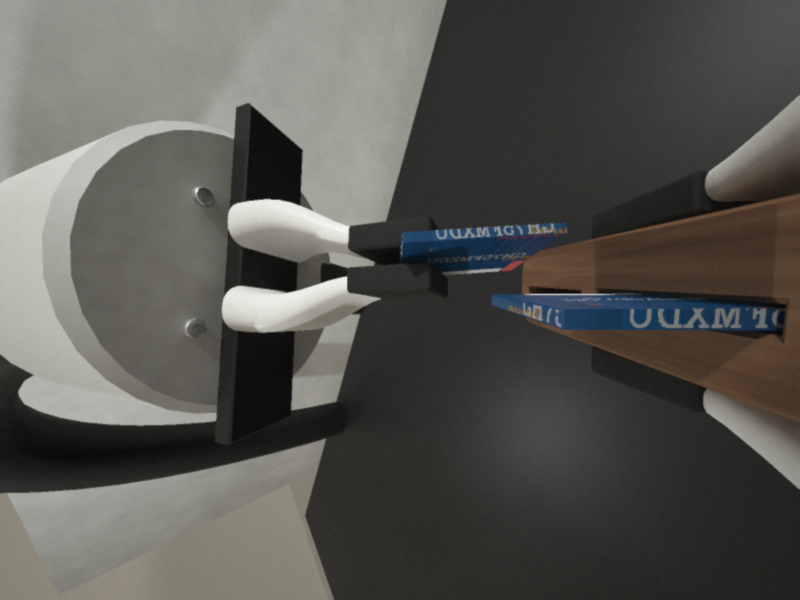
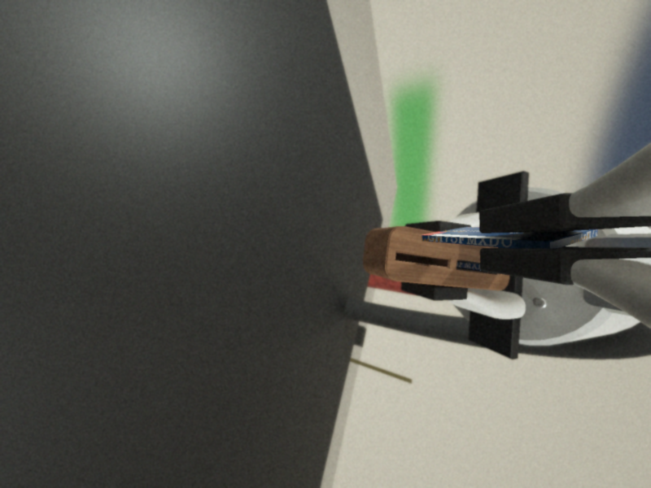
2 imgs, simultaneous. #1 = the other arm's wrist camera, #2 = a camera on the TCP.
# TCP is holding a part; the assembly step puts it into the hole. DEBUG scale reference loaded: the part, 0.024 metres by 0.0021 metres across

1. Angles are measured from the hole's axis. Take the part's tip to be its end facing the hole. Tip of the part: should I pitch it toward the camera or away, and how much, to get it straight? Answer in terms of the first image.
Toward, 6°

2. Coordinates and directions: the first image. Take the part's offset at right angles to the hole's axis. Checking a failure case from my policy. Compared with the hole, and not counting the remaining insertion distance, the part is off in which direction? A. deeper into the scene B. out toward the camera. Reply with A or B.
B

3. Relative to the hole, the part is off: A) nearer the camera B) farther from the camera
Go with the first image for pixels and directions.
A

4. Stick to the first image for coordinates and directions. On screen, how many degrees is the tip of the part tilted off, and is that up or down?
3°, up

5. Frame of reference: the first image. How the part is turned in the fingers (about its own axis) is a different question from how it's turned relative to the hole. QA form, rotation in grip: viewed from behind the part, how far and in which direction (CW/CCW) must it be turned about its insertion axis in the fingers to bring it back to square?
7° CW

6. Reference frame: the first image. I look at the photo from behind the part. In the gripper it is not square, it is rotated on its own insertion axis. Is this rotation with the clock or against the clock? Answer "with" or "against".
against

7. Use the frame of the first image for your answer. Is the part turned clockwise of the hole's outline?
No.

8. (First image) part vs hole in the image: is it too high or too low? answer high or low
high
